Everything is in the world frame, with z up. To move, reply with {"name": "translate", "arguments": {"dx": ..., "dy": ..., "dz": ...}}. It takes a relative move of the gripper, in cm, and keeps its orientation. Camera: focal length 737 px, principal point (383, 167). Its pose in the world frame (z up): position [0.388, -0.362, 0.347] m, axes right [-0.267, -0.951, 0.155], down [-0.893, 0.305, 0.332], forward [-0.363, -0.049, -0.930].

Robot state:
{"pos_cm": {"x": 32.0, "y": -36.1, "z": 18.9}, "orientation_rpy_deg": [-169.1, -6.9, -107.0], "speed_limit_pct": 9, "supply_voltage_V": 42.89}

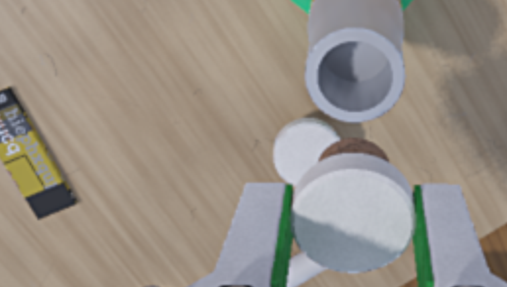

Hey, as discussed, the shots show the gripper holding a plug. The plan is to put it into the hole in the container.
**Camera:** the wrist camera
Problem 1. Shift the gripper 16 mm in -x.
{"name": "translate", "arguments": {"dx": -1.6, "dy": 0.0, "dz": 0.0}}
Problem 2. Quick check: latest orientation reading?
[-169.1, -6.9, -107.0]
